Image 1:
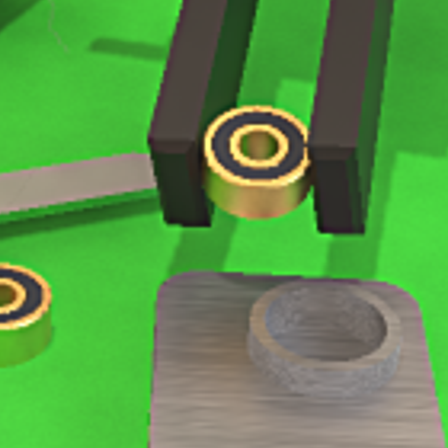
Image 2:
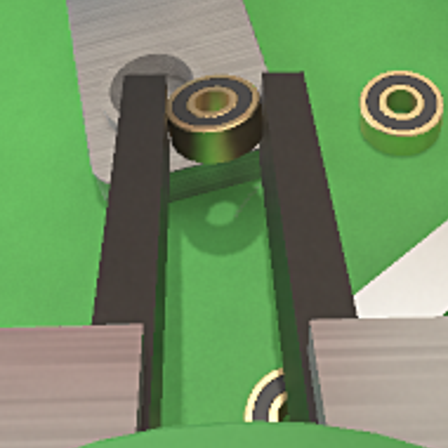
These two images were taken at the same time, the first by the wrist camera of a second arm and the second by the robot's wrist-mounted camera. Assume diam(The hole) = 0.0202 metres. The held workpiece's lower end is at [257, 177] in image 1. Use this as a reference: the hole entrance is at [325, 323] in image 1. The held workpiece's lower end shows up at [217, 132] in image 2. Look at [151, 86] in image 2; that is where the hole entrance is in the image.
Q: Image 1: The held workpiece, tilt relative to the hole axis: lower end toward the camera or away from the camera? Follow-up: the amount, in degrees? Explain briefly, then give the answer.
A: If it were straight, the held workpiece would be seen about 59° from end-on
It's seen about 42° from end-on
Its top leans 59 - 42 = 17° toward the camera, so its lower end points away from the camera
Final answer: away, 17 deg
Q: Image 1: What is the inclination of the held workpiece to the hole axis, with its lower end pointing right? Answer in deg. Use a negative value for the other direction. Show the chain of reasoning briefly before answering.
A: Lower end at [257, 177]
10 mm back along its center line: [259, 137]
If it were straight, that would be at [261, 126]
The difference has a component of 0.9 px left
At about 5.81 px/mm, that's 0.9 / 5.81 = 0.2 mm
Its top leans asin(0.2 / 10) = 1° that way, so its lower end points right
Final answer: 1
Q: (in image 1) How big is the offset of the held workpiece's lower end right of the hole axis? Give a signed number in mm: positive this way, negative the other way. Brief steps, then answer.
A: Lower end at [257, 177], hole at [325, 323]
Gap along the axis ≈ 11.4 mm
Pushed straight in, it lands at [252, 232]
Its miss has a component of 81.7 px left
Scale that way ≈ 5.87 px/mm
Offset = 81.7 / 5.87 = 13.9 mm
Final answer: -13.9
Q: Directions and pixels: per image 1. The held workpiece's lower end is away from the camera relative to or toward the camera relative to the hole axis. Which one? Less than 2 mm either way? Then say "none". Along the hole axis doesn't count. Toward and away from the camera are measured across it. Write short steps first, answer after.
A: Image 1: lower end at [257, 177], hole at [325, 323]
Image 2: lower end at [217, 132], hole at [151, 86]
Let g be the gap along the axis, d the offset away from image 1's camera, and s the offset to the right in image 1
s ≈ -13.9 mm
In image 1 it looks 23.2 mm out along the axis: 0.82 g + 0.58 d + 0.02 s = 23.2
In image 2 it looks -12.9 mm out along the axis: 0.64 g - 0.76 d + 0.11 s = -12.9
Solving: g = 11.3 mm, d = 24.5 mm
Final answer: away
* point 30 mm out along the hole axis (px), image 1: [342, 164]
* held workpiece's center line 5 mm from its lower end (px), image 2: [214, 113]
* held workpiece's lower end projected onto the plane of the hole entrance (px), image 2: [224, 162]
